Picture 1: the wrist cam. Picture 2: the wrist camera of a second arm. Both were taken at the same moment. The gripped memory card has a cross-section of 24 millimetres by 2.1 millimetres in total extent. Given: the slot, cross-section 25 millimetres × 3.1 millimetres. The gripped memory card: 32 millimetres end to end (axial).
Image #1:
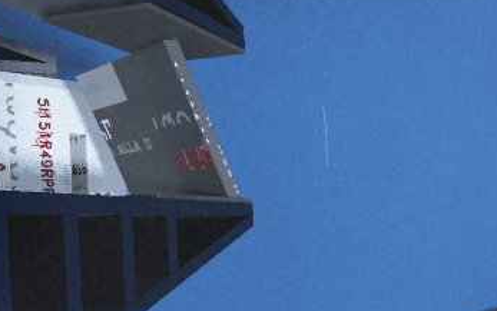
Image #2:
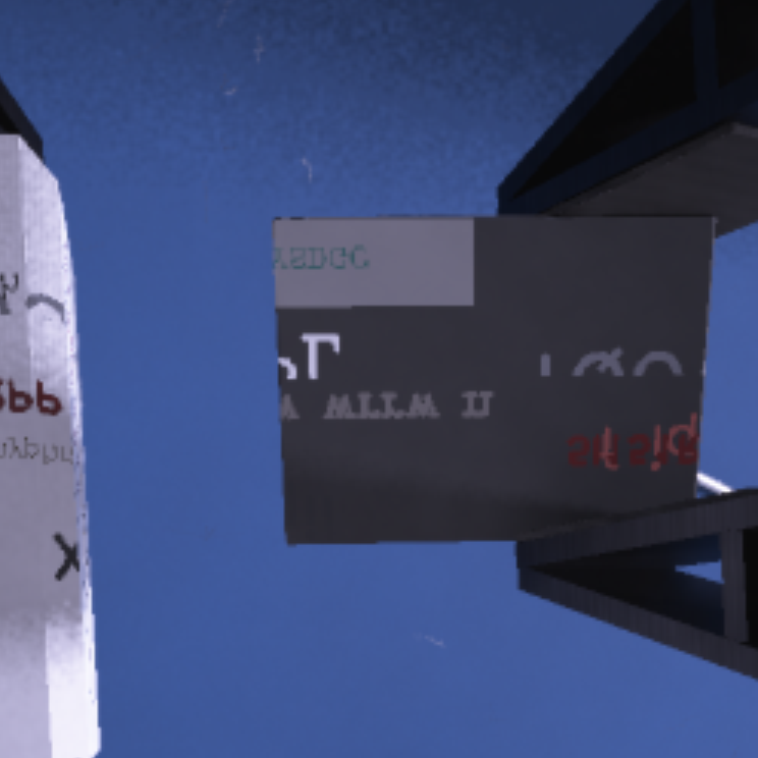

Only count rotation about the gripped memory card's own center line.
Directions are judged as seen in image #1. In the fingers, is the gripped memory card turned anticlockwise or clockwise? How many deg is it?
anticlockwise, 23 deg

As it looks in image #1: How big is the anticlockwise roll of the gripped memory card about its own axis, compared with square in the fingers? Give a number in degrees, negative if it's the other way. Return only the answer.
23

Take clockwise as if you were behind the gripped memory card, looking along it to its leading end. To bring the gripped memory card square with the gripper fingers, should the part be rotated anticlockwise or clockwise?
clockwise

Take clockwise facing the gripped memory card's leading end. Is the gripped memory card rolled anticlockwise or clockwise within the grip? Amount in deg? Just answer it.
clockwise, 23 deg
